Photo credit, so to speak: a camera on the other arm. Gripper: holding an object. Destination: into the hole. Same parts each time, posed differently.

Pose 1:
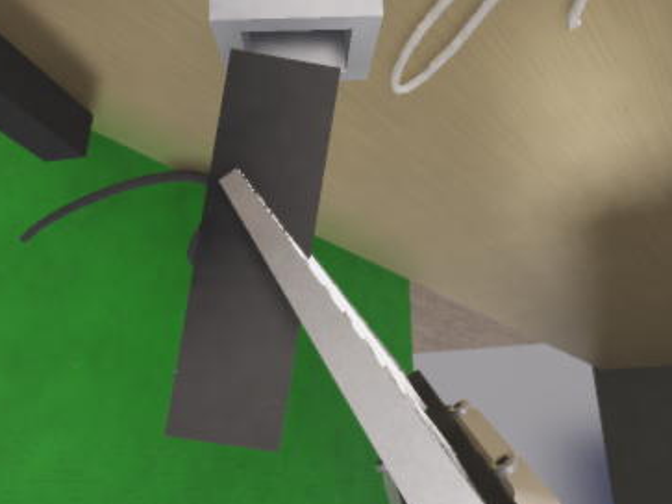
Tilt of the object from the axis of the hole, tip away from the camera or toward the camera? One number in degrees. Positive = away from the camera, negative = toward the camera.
-8
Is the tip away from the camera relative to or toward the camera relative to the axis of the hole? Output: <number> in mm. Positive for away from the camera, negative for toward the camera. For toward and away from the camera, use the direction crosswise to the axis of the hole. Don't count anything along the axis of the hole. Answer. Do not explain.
-0.1
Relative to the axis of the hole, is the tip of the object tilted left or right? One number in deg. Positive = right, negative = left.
10
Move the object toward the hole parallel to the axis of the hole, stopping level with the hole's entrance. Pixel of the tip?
(283, 53)

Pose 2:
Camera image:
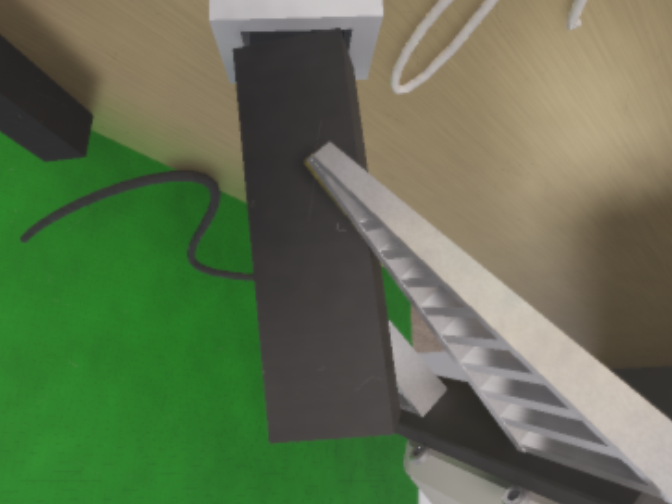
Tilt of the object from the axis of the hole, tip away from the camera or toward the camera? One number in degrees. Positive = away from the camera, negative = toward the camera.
0
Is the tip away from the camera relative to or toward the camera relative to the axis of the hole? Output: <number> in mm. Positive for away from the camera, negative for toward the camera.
0.0
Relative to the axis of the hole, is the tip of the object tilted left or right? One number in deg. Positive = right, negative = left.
-5
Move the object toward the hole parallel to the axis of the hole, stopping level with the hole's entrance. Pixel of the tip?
(296, 53)

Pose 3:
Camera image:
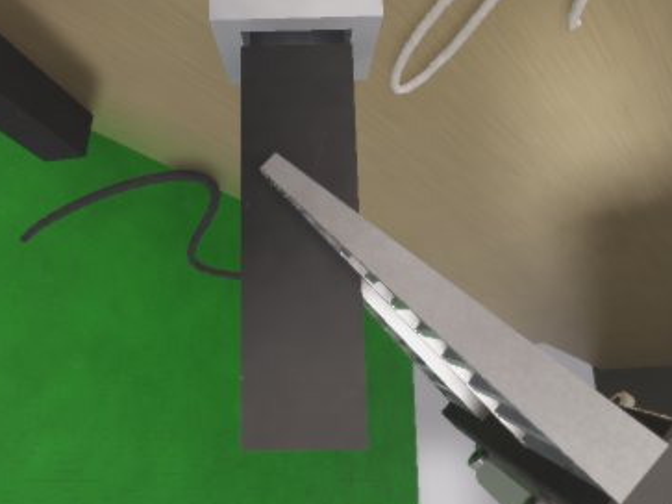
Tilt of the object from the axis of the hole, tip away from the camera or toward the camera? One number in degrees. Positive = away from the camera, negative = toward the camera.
0
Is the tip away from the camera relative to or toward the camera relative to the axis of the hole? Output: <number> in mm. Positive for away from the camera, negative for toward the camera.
0.0
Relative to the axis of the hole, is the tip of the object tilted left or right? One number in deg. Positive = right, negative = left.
0
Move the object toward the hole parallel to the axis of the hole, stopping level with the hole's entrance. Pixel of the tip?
(297, 53)
